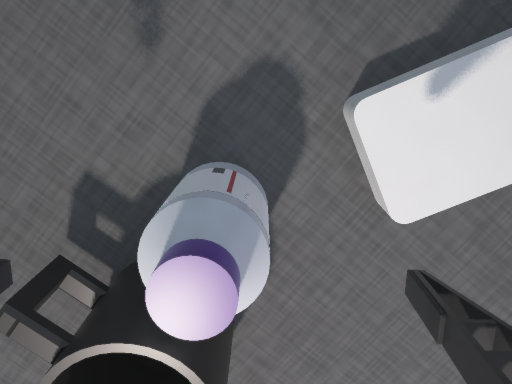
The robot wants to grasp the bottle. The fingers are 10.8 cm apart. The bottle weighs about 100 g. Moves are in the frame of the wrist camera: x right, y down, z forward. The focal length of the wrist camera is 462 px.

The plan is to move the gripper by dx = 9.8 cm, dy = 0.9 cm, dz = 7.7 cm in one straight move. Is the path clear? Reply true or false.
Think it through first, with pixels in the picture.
Path of the gripper's tip: (208, 276) to (449, 264)
Height above the table: 10.5 cm to 3.1 cm
After 4.3 cm, a finger hits the bottle at (156, 275).
Answer: false

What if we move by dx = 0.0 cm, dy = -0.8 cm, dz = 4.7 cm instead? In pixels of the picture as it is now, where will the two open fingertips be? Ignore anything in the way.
(78, 229) and (364, 236)

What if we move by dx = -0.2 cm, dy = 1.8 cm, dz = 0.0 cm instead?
(3, 337) and (397, 347)

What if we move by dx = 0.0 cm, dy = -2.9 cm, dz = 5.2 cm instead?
(83, 174) and (361, 180)
